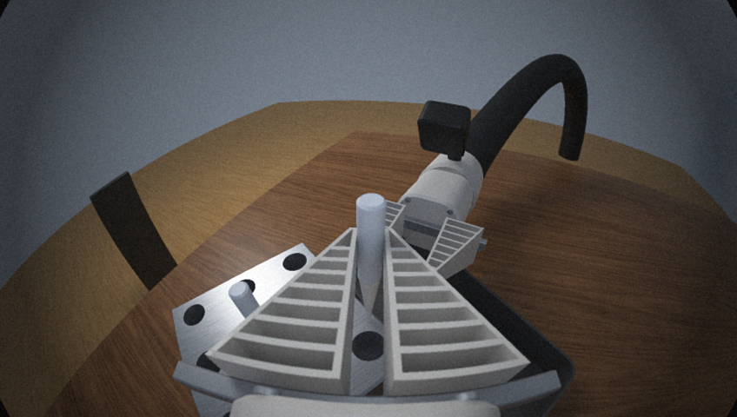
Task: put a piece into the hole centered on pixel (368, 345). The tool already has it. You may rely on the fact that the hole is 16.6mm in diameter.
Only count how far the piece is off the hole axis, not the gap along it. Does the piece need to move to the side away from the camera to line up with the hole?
No
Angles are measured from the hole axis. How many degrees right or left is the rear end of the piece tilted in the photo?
4° right.
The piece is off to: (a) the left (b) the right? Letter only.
b
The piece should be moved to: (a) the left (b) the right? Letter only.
a
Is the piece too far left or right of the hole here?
right
